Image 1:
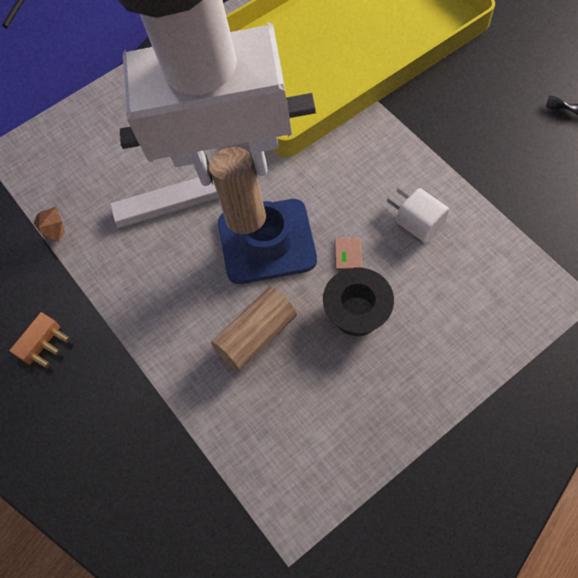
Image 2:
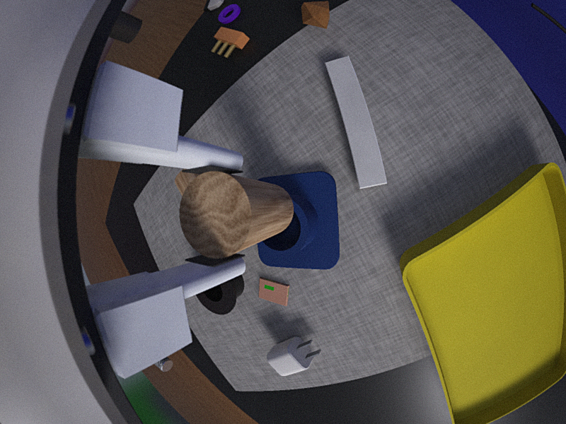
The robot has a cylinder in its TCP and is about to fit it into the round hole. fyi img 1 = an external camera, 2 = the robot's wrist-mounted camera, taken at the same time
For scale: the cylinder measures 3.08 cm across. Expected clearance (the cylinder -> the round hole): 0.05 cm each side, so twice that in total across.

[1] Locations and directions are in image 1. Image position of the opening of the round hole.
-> (263, 223)
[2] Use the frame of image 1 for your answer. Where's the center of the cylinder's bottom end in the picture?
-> (245, 218)
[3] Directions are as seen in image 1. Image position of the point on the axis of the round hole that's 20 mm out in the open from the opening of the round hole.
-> (261, 210)
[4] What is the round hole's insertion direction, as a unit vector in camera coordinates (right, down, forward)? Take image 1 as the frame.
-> [0.04, 0.43, 0.90]
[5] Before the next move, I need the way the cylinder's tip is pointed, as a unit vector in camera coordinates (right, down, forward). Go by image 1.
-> [0.12, 0.55, 0.83]
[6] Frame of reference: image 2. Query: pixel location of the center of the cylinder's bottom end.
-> (268, 209)
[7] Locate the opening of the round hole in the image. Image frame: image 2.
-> (277, 227)
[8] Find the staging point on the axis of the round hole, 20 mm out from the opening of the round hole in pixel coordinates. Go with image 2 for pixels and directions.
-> (263, 233)
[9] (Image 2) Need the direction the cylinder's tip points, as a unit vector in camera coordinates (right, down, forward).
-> [0.26, -0.04, 0.96]
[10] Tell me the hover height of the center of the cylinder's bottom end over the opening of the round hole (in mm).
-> 11.9
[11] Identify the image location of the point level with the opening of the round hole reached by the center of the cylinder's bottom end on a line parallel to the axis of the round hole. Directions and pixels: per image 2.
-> (277, 207)
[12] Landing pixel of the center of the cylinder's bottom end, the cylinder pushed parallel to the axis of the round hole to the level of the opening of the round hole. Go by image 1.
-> (247, 226)
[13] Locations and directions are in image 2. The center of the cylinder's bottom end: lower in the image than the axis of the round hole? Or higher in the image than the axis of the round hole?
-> higher
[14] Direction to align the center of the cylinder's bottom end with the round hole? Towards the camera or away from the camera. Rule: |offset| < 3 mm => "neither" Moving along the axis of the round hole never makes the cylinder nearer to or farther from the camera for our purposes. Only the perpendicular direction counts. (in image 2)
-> away
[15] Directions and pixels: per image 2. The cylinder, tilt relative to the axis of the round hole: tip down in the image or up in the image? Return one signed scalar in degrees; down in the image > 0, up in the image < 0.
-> 1
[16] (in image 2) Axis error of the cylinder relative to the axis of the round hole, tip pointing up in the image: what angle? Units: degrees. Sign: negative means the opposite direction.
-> -1
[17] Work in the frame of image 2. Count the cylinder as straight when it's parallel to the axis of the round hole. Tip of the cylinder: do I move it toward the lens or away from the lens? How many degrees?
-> Toward the lens, 9°
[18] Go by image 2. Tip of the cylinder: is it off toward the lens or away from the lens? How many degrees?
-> Away from the lens, 9°
